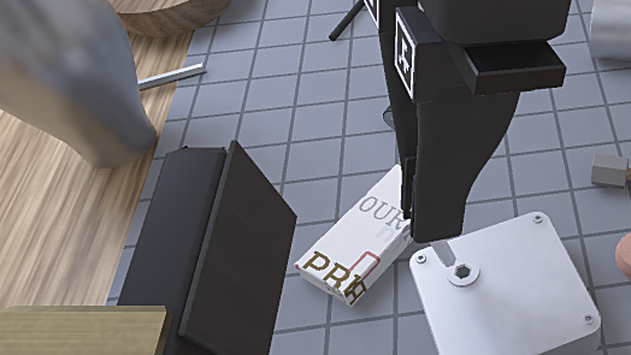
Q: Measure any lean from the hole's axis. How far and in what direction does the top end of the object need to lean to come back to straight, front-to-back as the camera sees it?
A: 10° away from the camera
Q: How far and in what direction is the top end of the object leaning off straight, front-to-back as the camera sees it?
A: 10° toward the camera
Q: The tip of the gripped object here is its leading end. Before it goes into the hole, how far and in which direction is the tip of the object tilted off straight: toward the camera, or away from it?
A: 10° away from the camera
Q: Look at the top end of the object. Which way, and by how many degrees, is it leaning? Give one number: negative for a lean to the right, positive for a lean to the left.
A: +6°
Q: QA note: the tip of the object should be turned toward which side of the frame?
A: Left
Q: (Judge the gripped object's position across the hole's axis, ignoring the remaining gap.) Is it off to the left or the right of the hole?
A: left
